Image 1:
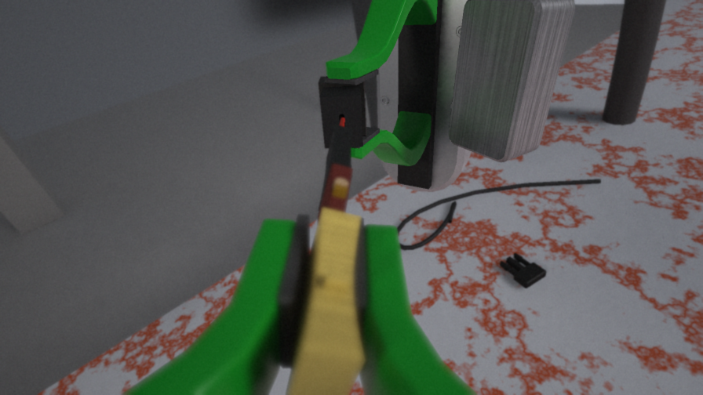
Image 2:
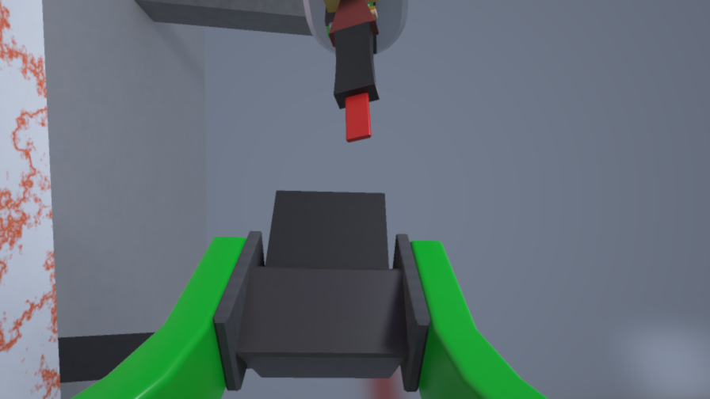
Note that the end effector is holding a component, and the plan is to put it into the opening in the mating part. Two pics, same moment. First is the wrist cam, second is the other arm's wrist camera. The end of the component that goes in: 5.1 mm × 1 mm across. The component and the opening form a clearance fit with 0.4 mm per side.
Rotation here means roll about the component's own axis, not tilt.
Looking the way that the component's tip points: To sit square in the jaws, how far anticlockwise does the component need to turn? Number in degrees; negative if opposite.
12

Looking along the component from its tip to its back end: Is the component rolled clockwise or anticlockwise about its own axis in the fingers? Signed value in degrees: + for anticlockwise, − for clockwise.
12
